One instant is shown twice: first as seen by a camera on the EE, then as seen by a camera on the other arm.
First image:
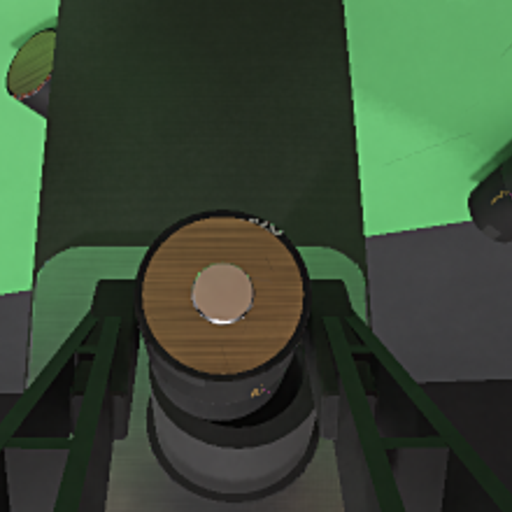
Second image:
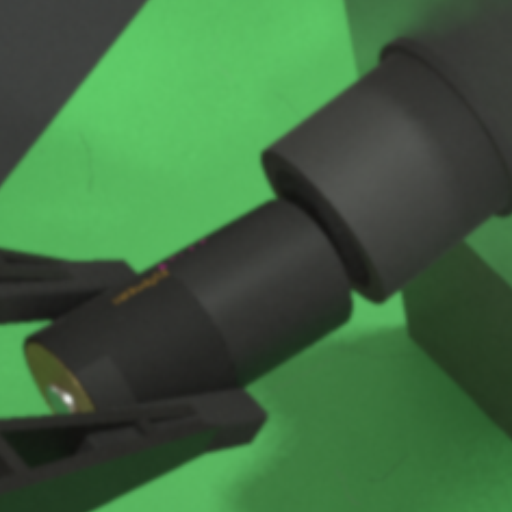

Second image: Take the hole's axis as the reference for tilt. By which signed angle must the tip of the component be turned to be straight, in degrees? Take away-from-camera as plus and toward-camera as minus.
-13°
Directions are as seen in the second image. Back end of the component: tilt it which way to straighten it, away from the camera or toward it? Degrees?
Away from the camera, 13°
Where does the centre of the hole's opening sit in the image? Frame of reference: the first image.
(237, 364)
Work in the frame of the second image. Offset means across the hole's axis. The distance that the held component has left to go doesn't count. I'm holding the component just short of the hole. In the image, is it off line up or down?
down
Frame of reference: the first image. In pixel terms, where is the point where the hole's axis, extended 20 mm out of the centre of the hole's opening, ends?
(240, 320)
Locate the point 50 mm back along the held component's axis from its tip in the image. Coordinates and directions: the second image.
(68, 405)
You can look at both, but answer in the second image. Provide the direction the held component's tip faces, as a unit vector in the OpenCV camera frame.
[0.70, -0.52, 0.49]
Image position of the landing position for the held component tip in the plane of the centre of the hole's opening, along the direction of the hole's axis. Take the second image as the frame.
(335, 241)
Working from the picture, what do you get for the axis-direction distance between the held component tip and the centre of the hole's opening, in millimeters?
6 mm
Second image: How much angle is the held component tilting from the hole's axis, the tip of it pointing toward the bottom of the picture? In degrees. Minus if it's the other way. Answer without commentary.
6
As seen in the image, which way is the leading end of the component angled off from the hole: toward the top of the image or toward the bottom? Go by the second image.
bottom
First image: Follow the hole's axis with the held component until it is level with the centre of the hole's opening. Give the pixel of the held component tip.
(218, 366)
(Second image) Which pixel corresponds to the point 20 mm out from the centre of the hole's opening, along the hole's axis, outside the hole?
(236, 295)
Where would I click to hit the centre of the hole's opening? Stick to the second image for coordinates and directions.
(322, 229)
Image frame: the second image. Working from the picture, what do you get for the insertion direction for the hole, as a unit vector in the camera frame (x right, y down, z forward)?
[0.73, -0.63, 0.27]
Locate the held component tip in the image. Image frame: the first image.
(219, 352)
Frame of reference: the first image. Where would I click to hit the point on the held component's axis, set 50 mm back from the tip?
(222, 294)
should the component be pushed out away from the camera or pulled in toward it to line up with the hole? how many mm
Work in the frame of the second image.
pushed out away from the camera, 2 mm
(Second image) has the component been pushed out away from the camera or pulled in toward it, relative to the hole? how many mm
pulled in toward the camera, 2 mm
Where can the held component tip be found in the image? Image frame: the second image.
(307, 262)
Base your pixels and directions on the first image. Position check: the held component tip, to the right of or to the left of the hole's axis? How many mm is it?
Left, 4 mm
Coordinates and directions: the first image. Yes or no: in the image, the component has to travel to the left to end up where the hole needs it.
No
